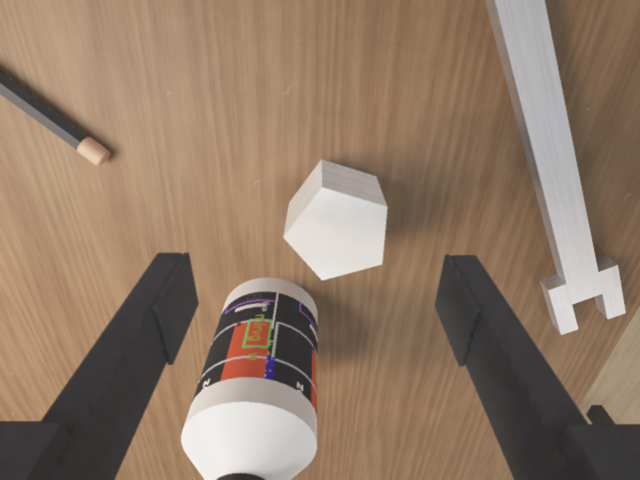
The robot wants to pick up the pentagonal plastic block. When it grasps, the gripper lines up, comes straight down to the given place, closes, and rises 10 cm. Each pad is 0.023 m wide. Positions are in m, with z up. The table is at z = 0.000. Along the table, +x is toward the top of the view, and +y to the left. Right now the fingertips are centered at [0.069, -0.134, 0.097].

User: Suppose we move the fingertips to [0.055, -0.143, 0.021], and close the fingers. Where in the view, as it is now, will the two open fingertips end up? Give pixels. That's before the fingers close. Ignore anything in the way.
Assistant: [254, 217] and [413, 218]

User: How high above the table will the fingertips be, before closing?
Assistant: 0.021 m

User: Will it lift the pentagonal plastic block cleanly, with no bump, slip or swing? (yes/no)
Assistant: yes
